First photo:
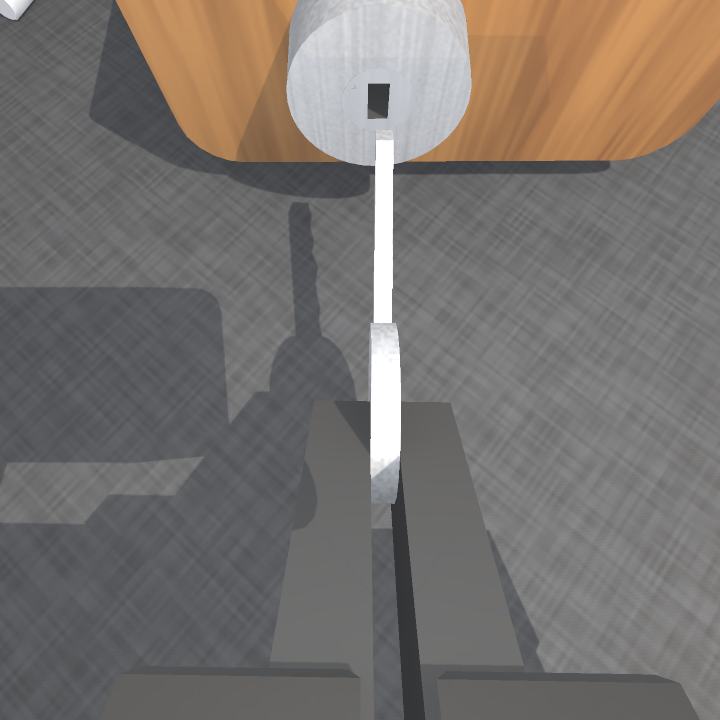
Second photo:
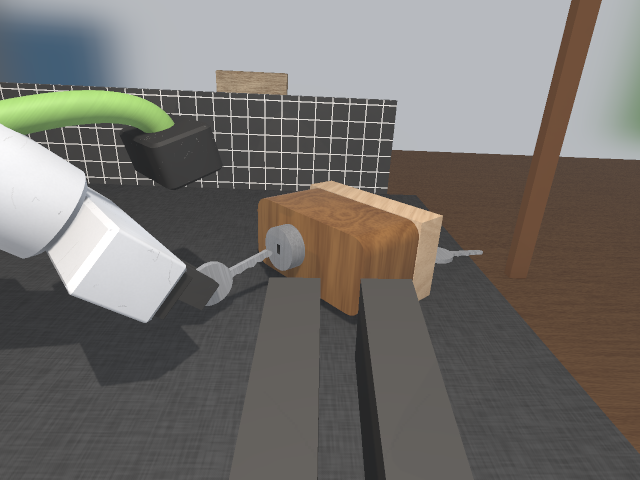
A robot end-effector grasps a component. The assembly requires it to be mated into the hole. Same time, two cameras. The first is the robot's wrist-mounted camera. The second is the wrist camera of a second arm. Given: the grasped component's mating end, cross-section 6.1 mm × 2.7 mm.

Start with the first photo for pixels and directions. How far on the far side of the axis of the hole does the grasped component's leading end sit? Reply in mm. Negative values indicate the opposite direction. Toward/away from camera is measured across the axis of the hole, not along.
+0.2

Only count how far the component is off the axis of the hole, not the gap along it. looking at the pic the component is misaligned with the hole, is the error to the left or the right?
to the right

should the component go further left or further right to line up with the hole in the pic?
further left

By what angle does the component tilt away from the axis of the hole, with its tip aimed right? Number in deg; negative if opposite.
+2

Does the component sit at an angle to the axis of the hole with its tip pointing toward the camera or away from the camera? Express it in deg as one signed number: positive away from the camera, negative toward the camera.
-12
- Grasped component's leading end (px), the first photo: (383, 133)
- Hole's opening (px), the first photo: (378, 101)
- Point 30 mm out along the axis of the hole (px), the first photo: (381, 263)
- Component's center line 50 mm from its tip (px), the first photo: (380, 444)
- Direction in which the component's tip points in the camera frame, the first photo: [0.01, -1.00, 0.07]
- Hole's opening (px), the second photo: (278, 249)
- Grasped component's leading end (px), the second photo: (271, 251)
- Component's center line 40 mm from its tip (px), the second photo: (217, 280)
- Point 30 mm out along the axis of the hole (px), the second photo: (239, 260)
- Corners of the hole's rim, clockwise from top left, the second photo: (276, 243), (279, 245), (279, 254), (276, 252)
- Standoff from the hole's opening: 6.4 mm
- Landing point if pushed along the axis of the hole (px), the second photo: (279, 249)
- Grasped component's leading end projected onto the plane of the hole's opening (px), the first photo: (383, 102)

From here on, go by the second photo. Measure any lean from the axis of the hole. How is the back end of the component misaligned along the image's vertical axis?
Tilted down

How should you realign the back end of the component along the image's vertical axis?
Tilt it up
